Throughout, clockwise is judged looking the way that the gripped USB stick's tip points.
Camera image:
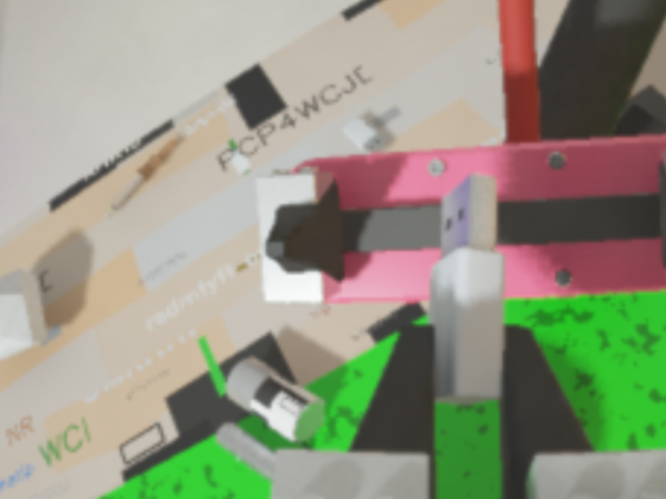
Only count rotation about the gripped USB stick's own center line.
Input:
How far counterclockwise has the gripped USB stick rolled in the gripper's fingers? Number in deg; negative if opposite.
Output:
-18
